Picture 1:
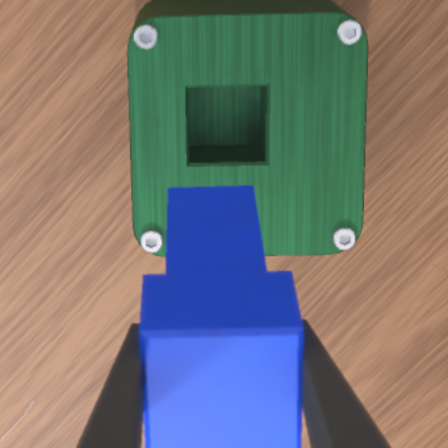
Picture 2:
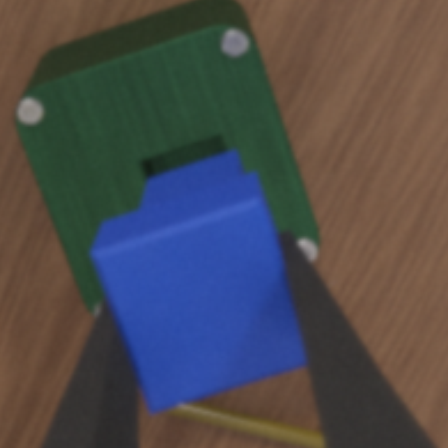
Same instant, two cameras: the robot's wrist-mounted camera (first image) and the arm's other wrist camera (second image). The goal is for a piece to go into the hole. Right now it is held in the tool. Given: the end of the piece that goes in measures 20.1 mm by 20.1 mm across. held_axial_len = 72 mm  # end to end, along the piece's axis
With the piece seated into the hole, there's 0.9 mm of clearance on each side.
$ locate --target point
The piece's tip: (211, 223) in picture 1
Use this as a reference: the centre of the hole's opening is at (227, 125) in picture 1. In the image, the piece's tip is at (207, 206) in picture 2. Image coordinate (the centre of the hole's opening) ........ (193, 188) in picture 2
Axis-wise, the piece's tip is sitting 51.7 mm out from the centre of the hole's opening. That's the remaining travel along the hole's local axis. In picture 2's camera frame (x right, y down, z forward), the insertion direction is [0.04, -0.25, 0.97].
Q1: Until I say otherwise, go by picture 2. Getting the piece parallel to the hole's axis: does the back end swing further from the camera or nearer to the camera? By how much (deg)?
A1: Further, 7°

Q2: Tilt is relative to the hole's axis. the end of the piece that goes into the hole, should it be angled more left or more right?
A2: left

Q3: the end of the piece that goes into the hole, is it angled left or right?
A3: right

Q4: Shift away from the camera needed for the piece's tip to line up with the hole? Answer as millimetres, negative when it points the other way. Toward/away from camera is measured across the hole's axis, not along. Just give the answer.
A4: 13.3

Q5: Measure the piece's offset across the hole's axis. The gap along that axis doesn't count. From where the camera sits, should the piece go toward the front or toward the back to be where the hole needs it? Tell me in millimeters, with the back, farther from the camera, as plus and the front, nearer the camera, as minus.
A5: +13.3 mm

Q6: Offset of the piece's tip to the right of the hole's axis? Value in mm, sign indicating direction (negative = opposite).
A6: 3.0

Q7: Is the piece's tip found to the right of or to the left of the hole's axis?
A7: Right
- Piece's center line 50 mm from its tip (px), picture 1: (218, 333)
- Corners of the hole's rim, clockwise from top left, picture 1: (188, 88), (266, 86), (266, 162), (189, 163)
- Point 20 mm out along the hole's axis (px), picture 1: (230, 142)
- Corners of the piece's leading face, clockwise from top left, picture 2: (152, 180), (234, 152), (262, 232), (181, 259)
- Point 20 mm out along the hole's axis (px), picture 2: (195, 214)
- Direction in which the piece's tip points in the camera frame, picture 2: [0.08, -0.13, 0.99]
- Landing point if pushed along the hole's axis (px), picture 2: (201, 139)
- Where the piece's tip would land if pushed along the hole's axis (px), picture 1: (206, 167)

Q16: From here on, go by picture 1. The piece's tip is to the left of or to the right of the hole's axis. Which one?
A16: Left

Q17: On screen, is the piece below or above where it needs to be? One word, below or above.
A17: below

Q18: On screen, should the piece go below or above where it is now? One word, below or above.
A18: above
